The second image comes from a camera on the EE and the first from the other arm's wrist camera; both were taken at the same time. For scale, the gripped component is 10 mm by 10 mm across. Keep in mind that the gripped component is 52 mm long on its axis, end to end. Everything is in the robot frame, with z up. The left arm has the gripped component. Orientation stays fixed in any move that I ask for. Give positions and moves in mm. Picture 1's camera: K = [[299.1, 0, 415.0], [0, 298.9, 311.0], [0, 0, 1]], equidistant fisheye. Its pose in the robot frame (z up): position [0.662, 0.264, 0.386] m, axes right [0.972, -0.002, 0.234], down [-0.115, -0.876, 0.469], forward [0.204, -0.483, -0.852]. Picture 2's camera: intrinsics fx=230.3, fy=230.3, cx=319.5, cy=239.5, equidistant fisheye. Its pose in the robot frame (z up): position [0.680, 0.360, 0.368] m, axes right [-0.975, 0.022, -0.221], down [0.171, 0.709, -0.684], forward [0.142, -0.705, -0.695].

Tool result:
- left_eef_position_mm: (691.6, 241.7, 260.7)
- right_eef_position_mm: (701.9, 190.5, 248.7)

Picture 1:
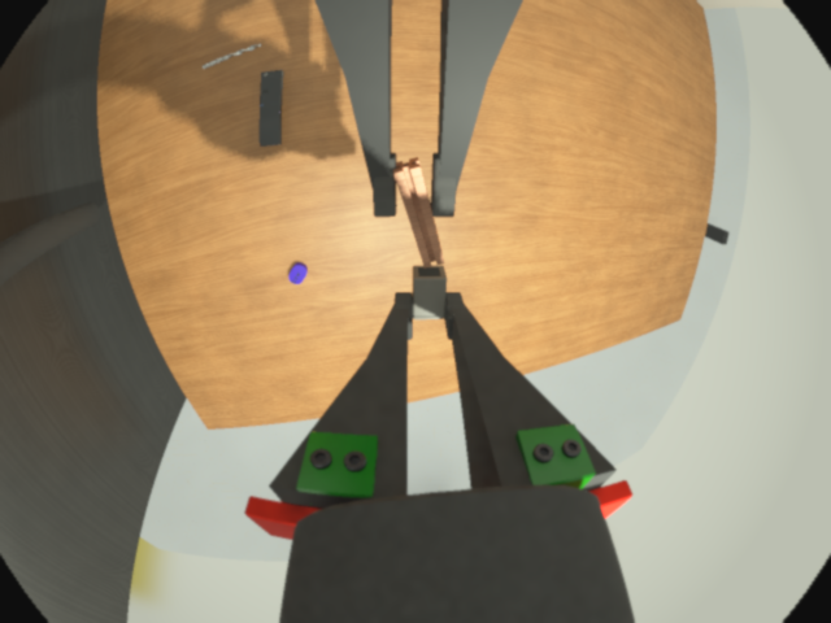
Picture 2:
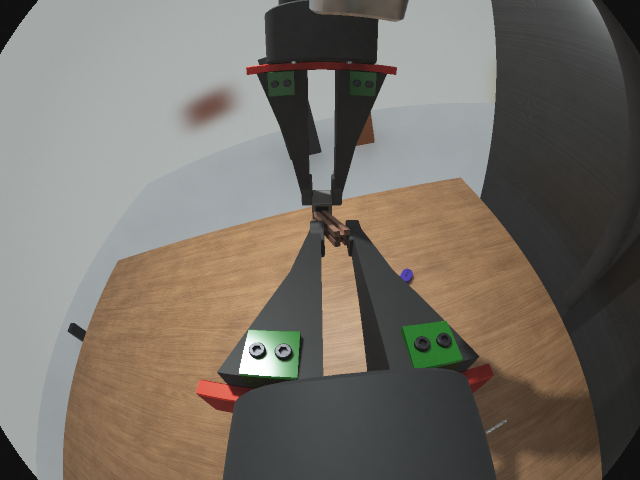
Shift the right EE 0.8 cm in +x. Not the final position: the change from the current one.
(8.0, 0.0, 0.0)
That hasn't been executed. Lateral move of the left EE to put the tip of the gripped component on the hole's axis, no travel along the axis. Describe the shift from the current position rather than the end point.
(-1.7, 0.0, -0.4)
